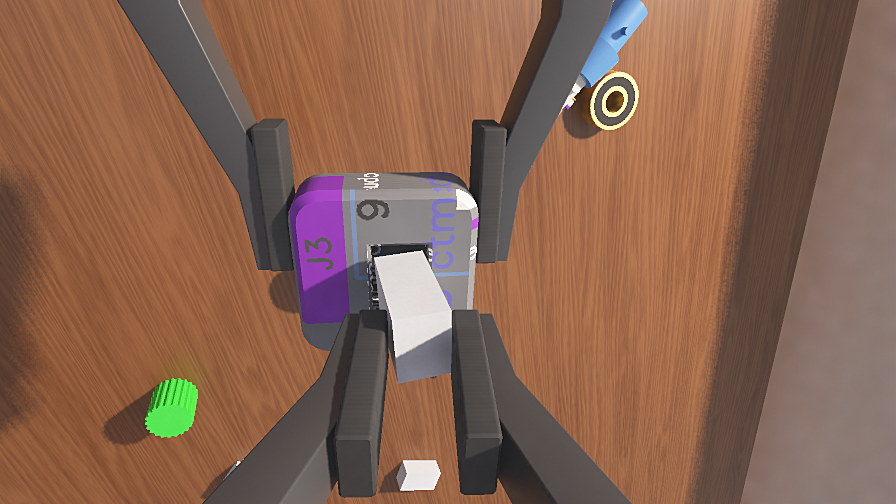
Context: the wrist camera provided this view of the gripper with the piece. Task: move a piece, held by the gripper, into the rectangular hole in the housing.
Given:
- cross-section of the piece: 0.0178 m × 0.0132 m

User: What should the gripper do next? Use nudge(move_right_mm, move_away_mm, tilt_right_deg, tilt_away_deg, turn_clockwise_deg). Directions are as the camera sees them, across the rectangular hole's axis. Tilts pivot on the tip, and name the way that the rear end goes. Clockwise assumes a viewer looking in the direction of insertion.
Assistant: nudge(0.0, -0.3, -7, -1, 3)
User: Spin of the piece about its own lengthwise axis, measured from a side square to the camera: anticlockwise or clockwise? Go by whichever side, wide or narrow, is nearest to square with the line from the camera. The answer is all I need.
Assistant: Clockwise
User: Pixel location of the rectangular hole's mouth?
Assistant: (400, 279)
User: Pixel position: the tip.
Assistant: (400, 282)
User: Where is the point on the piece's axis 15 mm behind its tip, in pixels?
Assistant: (411, 312)
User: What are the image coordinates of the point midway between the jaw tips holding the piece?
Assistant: (419, 334)
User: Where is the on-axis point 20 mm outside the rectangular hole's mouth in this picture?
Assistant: (404, 320)
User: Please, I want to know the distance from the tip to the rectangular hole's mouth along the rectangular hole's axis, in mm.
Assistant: 1
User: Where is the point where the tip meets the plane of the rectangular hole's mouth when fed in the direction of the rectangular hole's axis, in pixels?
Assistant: (400, 280)
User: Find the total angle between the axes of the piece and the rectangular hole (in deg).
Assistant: 7.1
